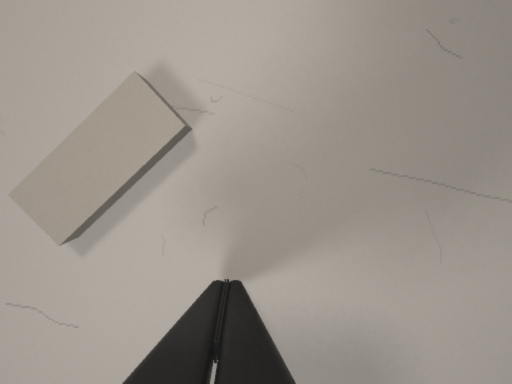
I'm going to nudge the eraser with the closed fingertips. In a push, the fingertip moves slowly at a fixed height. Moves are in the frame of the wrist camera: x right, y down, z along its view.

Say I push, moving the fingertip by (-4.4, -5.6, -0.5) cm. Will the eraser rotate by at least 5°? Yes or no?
Yes

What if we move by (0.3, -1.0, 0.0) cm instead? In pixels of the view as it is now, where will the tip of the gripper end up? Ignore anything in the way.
(237, 259)
